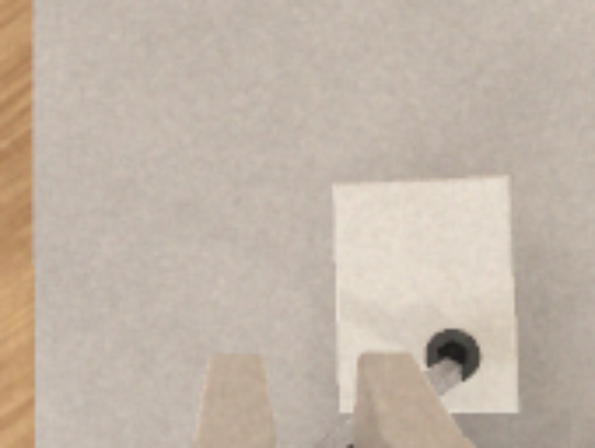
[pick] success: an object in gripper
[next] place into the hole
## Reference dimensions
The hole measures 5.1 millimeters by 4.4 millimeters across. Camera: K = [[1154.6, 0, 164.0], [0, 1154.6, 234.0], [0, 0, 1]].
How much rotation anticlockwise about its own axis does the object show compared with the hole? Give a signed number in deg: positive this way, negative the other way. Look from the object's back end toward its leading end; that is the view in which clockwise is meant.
0

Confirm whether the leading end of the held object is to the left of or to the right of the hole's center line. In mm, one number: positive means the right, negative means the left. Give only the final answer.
-0.7

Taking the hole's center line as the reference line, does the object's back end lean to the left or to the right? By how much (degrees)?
12° left

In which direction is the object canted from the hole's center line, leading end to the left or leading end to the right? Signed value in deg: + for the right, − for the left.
12

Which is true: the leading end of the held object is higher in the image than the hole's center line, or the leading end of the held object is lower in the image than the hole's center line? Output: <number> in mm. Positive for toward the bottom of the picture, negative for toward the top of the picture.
2.6

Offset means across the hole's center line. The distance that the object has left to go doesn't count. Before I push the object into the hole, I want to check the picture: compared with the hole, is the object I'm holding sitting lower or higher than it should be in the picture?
lower

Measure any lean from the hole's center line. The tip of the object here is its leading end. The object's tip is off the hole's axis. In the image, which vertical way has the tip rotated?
Up

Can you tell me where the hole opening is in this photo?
(452, 355)

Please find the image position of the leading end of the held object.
(448, 372)

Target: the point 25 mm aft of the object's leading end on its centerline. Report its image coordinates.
(406, 402)

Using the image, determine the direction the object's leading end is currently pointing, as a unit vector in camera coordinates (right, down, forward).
[0.45, -0.06, 0.89]

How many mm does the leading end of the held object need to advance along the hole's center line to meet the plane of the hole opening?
Hard to tell when looking along the axis: about 0 to 19 mm. A side view would help.

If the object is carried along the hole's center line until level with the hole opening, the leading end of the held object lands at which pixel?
(448, 372)

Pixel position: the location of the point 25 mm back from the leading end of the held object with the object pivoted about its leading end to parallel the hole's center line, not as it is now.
(444, 377)
